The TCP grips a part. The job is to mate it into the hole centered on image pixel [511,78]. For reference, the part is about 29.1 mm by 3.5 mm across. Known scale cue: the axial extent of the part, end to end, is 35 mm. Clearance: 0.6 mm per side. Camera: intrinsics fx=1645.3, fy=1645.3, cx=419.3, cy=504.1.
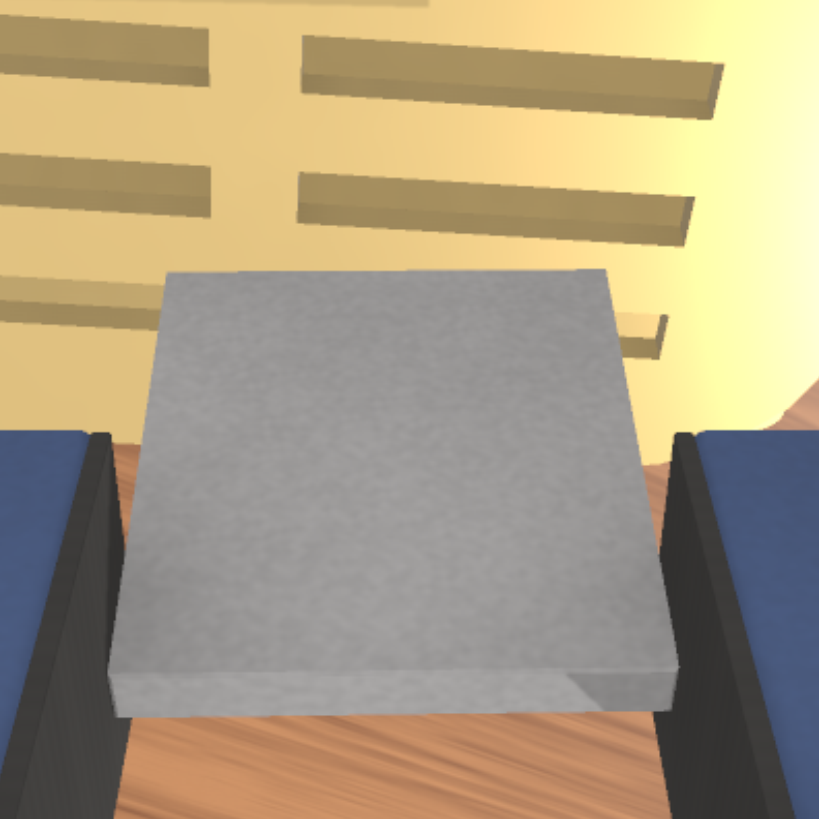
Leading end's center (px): (387, 290)
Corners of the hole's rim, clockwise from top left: (302, 34), (725, 63), (712, 120), (300, 93)
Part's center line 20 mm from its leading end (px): (391, 494)
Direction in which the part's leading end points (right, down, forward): [-0.03, -0.69, 0.73]
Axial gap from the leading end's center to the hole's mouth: 17 mm
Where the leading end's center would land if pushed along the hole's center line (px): (389, 154)

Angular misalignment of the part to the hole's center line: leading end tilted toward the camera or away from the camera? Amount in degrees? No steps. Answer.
0 degrees

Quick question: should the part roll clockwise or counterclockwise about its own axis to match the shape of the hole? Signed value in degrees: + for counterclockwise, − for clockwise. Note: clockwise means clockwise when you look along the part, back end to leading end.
-4

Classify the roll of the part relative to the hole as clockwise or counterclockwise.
Counterclockwise

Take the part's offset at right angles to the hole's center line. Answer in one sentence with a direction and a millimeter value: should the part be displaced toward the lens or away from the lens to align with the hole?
It should be displaced 6 mm toward the lens.

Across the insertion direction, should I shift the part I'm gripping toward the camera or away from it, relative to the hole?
I should shift it toward the camera.

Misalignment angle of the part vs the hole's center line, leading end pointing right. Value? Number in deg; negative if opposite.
-1

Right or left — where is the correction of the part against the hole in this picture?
Right

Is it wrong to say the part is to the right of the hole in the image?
Yes
